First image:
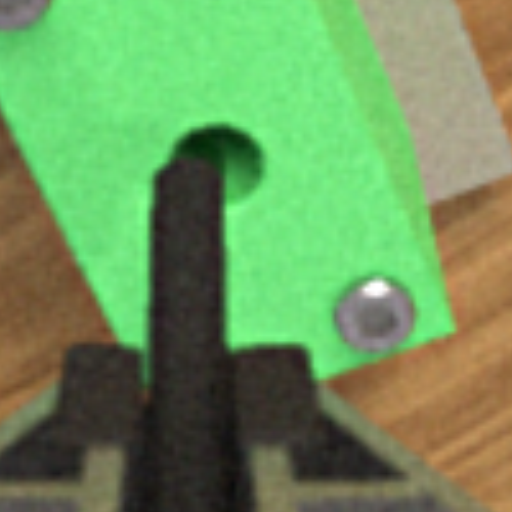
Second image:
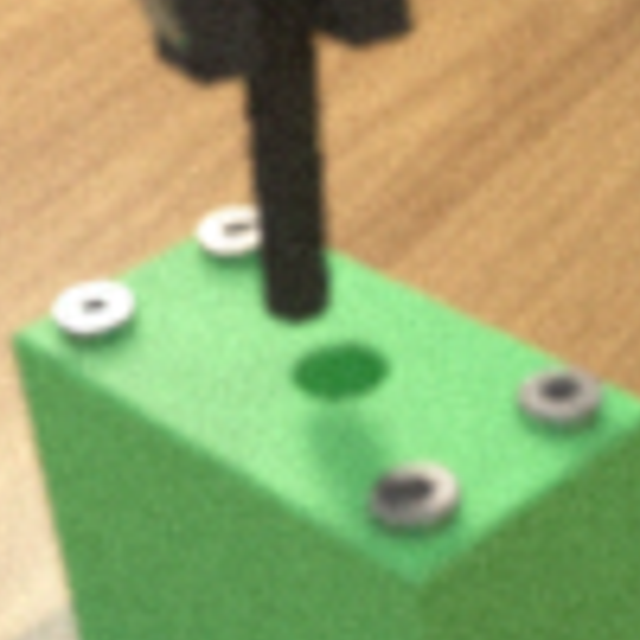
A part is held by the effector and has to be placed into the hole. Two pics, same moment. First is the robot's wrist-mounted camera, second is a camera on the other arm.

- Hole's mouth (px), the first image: (216, 169)
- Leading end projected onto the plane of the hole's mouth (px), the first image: (187, 149)
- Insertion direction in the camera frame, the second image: [0.08, 0.84, 0.53]
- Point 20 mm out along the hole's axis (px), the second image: (313, 155)
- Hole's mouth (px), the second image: (340, 370)
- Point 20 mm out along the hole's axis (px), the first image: (219, 301)

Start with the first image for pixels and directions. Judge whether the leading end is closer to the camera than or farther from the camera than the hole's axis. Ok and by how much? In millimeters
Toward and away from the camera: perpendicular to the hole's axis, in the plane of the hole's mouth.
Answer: Closer, 1.9 mm

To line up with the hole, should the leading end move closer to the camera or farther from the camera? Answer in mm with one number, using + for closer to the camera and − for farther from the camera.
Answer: -1.9
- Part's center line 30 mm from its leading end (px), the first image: (187, 469)
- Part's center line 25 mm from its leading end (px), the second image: (278, 42)

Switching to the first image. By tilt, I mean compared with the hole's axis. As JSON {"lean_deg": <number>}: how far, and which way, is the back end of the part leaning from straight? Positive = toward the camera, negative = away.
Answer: {"lean_deg": -9}

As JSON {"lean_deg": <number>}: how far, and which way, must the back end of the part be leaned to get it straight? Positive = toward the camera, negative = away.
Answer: {"lean_deg": 9}
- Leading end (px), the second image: (297, 301)

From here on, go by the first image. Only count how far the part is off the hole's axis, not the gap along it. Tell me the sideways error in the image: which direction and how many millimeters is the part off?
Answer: Left, 2.3 mm

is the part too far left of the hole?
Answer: yes
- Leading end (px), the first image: (187, 187)
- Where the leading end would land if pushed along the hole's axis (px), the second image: (306, 366)

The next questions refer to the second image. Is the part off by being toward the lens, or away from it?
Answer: Away from the lens, 1.2 mm.

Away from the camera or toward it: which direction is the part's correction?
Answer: Toward the camera.
